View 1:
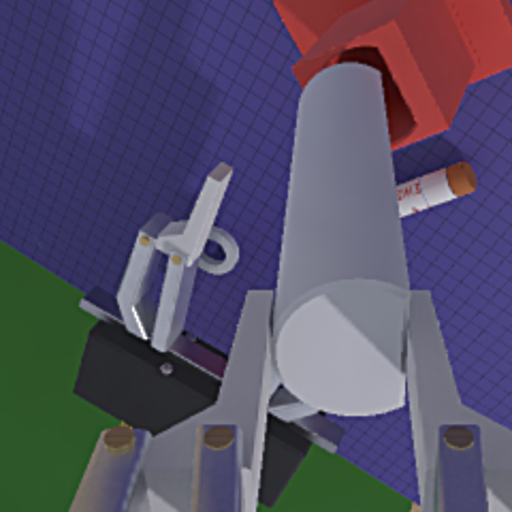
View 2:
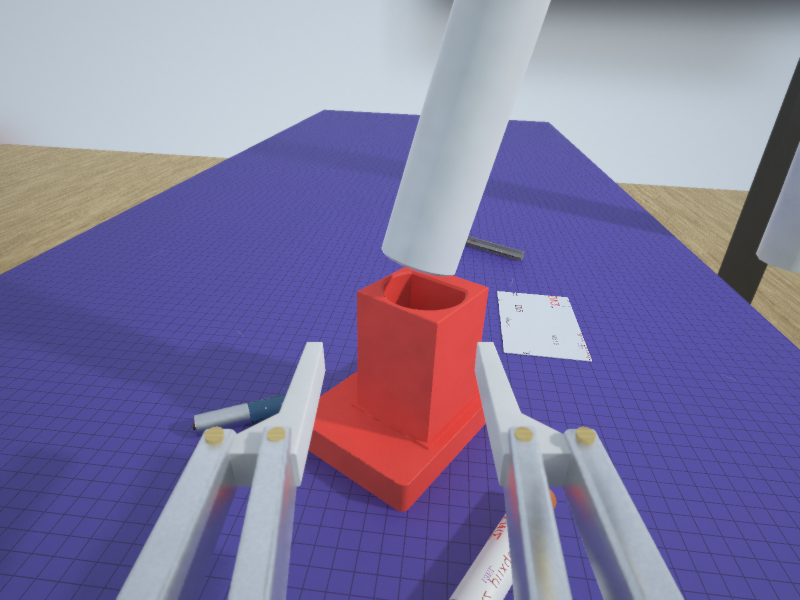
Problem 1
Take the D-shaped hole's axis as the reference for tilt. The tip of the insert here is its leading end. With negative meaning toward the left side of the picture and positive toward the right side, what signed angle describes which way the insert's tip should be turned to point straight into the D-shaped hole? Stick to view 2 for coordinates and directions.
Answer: +14°
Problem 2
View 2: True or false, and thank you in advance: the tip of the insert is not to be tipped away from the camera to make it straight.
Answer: False
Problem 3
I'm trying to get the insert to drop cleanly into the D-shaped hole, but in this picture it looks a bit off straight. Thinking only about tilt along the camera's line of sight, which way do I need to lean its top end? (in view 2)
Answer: Toward the camera
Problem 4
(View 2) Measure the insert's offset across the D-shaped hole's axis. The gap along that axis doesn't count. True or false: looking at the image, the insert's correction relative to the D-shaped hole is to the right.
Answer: True
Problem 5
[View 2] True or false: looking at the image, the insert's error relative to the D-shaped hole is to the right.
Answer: False
